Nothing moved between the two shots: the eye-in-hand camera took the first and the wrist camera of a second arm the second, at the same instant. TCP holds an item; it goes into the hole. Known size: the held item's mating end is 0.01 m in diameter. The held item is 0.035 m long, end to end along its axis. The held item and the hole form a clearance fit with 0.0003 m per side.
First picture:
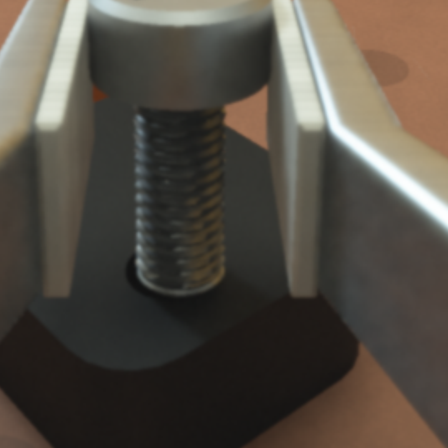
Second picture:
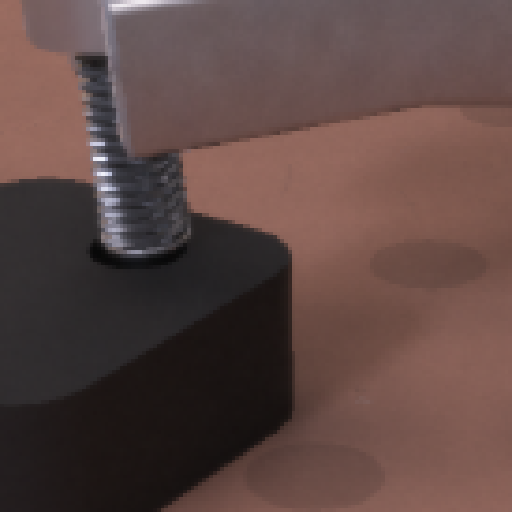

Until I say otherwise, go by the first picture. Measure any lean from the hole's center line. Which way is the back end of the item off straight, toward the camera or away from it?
Away from the camera, by 5°.
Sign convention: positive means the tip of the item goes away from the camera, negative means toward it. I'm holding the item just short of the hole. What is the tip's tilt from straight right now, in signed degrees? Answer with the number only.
-5
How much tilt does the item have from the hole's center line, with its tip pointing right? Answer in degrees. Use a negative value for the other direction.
-1
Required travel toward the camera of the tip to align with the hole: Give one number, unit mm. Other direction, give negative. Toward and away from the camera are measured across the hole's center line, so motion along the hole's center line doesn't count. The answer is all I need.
-1.4
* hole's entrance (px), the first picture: (171, 269)
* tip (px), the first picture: (180, 272)
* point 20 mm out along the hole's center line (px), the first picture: (166, 118)
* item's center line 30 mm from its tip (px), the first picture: (180, 24)
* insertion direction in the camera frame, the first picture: [0.02, 0.91, 0.42]
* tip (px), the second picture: (147, 239)
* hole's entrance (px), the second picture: (137, 249)
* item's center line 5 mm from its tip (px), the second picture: (141, 196)
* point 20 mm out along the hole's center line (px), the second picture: (130, 73)
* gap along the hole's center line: 0.6 mm
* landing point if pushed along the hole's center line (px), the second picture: (147, 244)
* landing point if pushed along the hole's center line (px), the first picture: (180, 276)
